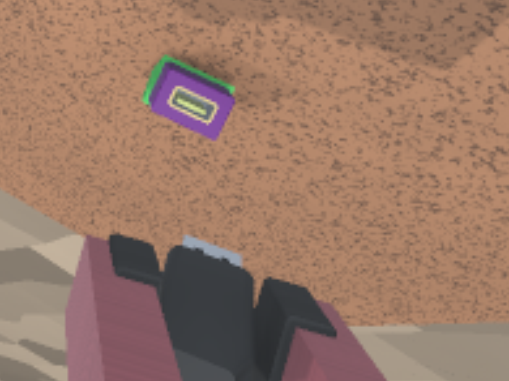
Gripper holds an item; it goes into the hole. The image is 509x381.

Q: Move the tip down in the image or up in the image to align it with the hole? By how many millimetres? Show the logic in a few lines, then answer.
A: Tip at (210, 254), hole at (192, 104)
Gap along the axis ≈ 87.3 mm
Pushed straight in, it lands at (175, 140)
Its miss has a component of 35.8 px down in the image
Scale that way ≈ 3.19 px/mm
Offset = 35.8 / 3.19 = 11.2 mm
Final answer: Up, 11.2 mm
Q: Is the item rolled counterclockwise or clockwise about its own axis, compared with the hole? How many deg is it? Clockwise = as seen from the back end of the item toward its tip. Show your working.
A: Across its tip, its midline runs from (182, 243) to (239, 265)
Matched to the hole, that would run from (183, 239) to (237, 269)
So it's rolled about 10° counterclockwise
Final answer: Counterclockwise, 10°
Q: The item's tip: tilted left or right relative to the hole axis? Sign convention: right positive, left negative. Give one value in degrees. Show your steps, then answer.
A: Tip at (210, 254)
30 mm back along its center line: (201, 321)
If it were straight, that would be at (231, 325)
The difference has a component of 30.1 px left
At about 5.9 px/mm, that's 30.1 / 5.9 = 5.1 mm
Its back end leans asin(5.1 / 30) = 10° that way, so its tip points right
Final answer: 10
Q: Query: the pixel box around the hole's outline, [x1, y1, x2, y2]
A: [170, 88, 215, 121]
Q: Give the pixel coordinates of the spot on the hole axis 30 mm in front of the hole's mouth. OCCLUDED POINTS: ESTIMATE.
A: (204, 130)
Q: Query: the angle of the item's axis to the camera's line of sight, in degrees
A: 22°
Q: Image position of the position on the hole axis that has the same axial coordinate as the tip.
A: (236, 202)
